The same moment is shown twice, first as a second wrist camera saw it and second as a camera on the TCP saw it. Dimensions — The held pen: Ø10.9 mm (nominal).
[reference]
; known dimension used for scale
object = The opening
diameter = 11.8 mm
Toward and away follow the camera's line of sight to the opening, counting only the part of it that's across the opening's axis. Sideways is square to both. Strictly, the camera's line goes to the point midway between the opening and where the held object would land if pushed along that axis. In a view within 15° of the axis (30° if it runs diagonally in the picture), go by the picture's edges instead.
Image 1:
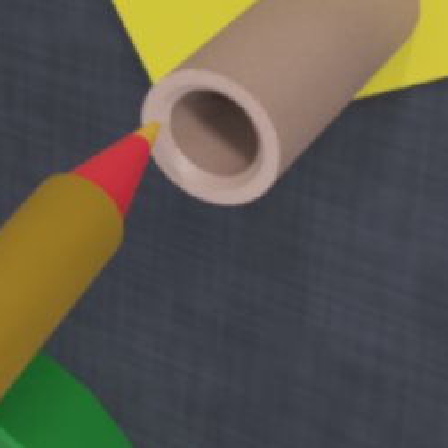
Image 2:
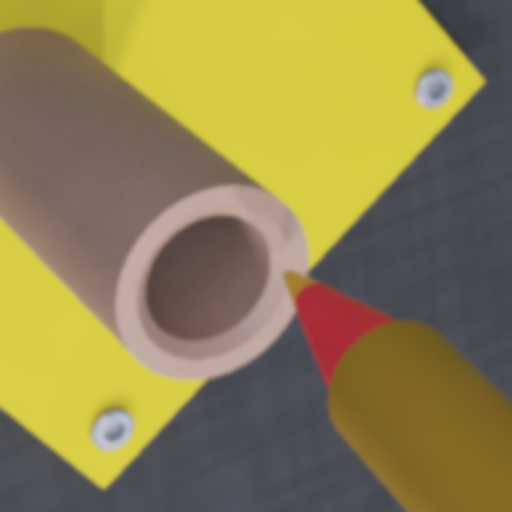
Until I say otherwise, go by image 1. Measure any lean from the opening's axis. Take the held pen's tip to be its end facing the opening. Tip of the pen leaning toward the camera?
No
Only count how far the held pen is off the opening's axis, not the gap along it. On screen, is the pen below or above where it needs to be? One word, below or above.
above
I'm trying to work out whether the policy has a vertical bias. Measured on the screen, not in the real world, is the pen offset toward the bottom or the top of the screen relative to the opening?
Top
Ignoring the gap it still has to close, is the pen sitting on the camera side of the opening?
No
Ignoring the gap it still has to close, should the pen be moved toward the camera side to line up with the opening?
Yes
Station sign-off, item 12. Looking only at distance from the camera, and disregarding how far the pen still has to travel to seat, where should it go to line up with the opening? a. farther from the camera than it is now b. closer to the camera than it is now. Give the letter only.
b
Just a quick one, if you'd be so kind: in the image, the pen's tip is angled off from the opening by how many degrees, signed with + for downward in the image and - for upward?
-5°
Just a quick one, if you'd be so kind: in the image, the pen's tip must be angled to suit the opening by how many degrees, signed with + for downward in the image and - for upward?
+5°
